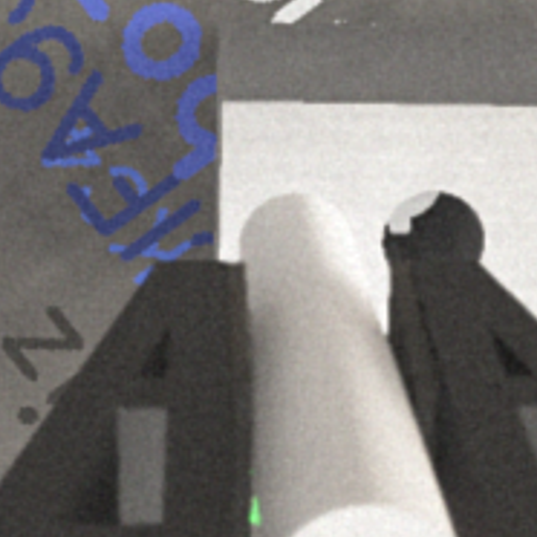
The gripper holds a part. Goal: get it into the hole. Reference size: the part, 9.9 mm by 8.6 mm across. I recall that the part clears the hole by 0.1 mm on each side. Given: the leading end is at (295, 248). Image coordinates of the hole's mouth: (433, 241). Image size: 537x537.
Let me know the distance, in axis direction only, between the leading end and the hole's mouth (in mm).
16.3 mm
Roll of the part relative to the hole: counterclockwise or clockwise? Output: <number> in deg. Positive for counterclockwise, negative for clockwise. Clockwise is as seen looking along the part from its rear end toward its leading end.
+0.9
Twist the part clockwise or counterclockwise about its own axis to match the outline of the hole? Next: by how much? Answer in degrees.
Clockwise, 0.9 degrees
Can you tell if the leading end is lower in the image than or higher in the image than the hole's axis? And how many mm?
Higher, 3.5 mm
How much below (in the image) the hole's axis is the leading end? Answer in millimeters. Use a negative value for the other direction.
-3.5
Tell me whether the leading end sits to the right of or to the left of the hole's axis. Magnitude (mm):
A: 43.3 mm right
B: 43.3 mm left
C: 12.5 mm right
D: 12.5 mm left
D
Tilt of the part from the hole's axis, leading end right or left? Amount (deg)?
0.0 degrees
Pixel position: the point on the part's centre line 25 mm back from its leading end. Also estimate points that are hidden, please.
(315, 346)
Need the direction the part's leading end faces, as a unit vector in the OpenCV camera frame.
[-0.01, -0.19, 0.98]
